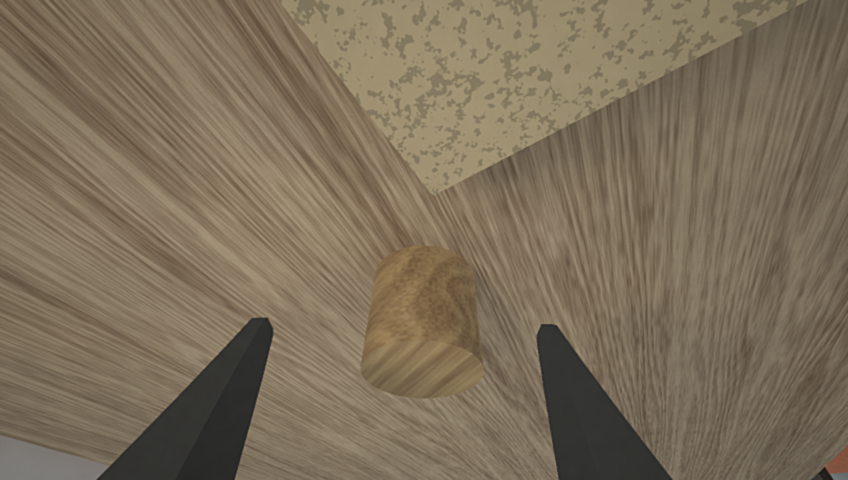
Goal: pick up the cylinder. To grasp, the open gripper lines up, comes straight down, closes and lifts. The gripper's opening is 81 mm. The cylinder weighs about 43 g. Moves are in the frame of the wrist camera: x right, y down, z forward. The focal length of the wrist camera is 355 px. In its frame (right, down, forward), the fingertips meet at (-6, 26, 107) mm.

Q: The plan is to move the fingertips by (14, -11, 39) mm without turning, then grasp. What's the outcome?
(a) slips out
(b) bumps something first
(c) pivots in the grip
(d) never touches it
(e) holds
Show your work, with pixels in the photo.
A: Open fingertips: (346, 274) and (543, 278)
Their height above the table: 10 mm
Way in: clear.
The fingers overlap it by 34 mm from their tips.
Width at the pads: 43 mm
Once gripped, the pads press on it about 10° from head-on.
Weight: about 43 g
Center of mass: (423, 321), 15 mm horizontally from the middle of where it's gripped
The pads can hold that.
Answer: e
